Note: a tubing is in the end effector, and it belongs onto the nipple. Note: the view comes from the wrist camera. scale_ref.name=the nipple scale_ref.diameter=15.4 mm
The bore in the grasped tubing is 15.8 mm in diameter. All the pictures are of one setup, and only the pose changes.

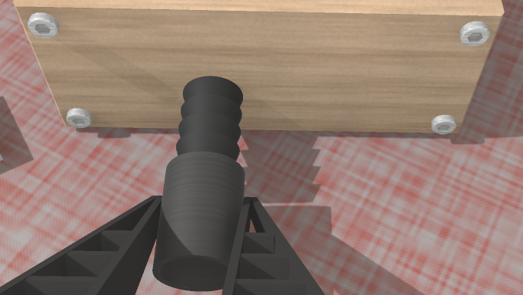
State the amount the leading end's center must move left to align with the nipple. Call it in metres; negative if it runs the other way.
0.0000
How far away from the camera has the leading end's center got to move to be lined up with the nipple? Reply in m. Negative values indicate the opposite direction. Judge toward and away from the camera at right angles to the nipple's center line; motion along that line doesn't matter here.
0.0000
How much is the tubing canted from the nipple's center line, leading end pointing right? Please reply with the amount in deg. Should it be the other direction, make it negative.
0.0
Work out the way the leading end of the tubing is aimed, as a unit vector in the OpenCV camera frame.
[0.01, -0.82, 0.58]
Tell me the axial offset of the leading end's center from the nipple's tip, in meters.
0.0014 m

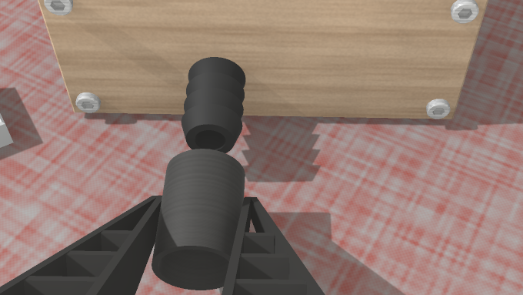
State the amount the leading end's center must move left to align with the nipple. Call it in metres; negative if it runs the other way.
-0.0001
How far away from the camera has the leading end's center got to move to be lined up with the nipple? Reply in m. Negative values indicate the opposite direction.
-0.0001
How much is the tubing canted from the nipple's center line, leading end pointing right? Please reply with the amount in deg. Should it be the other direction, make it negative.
-0.1
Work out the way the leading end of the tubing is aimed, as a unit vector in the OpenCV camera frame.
[0.00, -0.76, 0.65]
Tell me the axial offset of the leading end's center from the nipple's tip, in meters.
0.0101 m

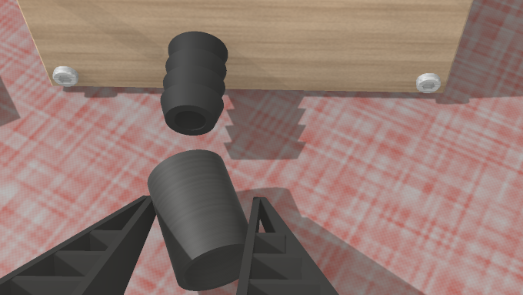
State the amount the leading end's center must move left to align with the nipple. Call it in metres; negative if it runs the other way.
0.0005
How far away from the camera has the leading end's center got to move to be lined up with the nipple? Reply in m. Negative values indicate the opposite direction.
-0.0057
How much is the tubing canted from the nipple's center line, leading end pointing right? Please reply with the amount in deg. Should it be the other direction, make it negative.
-21.0
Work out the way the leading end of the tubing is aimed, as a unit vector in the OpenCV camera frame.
[-0.36, -0.76, 0.54]
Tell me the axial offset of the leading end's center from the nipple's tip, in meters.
0.0115 m

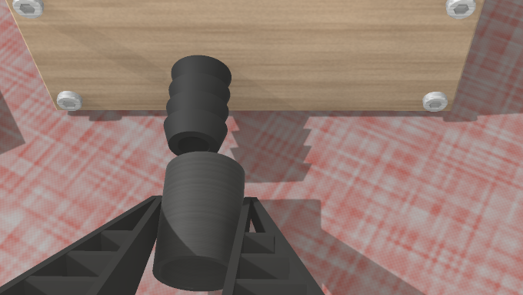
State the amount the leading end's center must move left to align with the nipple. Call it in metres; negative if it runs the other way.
0.0034
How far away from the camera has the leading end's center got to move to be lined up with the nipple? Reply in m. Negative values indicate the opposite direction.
-0.0026
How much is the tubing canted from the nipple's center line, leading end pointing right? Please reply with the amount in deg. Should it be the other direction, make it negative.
-0.1
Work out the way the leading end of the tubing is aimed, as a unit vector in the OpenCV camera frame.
[0.01, -0.82, 0.57]
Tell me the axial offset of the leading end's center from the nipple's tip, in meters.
0.0054 m

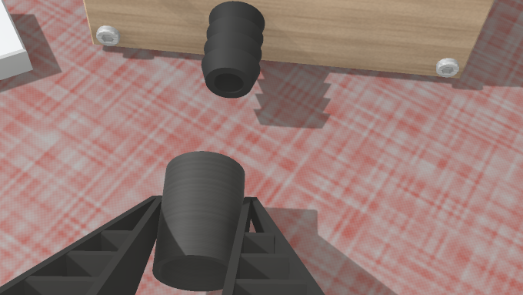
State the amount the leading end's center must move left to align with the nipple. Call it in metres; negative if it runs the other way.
-0.0026
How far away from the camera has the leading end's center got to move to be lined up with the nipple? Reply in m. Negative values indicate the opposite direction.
-0.0027
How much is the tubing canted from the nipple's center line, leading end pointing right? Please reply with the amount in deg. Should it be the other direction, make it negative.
-2.4
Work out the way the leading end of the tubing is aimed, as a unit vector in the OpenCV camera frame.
[0.01, -0.82, 0.58]
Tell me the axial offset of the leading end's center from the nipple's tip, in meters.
0.0258 m

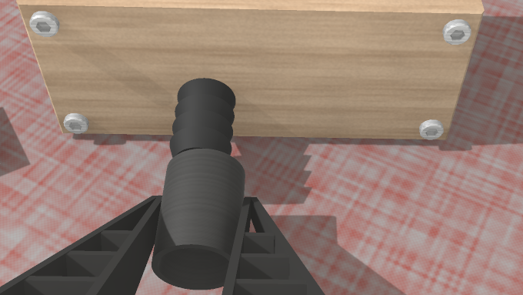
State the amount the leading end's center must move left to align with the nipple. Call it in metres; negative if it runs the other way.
0.0020
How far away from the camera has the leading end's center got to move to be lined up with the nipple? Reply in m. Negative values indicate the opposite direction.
0.0017
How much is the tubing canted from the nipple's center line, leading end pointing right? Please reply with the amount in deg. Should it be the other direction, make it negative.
0.0
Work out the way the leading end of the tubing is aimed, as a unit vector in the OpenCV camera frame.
[0.00, -0.75, 0.66]
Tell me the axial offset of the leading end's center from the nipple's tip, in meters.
0.0040 m

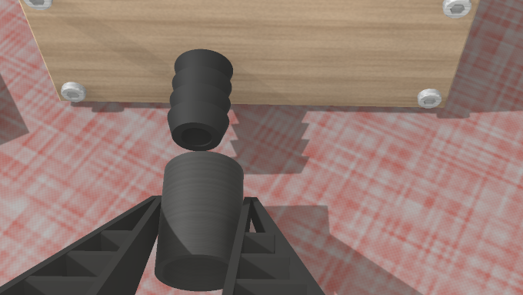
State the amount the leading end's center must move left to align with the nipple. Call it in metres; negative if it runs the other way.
0.0027
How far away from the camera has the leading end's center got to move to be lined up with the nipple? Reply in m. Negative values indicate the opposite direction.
-0.0002
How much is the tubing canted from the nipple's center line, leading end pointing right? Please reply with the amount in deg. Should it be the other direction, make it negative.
-1.8
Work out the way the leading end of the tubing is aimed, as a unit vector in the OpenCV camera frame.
[-0.03, -0.81, 0.58]
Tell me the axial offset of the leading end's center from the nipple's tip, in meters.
0.0098 m

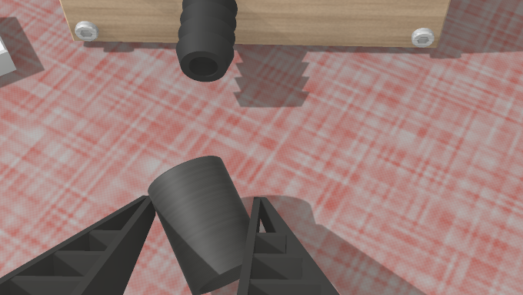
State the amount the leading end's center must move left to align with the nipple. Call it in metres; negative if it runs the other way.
-0.0015
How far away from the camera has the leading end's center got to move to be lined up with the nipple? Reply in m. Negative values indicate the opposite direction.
-0.0009
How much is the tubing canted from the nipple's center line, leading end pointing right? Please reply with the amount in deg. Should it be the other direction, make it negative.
-29.1
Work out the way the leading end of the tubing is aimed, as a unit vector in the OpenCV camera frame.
[-0.44, -0.85, 0.28]
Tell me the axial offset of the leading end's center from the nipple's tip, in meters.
0.0330 m
